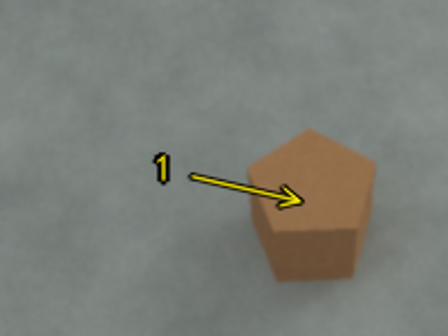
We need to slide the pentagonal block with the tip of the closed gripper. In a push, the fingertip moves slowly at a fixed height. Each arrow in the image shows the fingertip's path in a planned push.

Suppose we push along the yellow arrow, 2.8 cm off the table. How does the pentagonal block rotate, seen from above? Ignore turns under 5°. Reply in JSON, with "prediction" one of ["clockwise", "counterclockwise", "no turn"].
{"prediction": "no turn"}
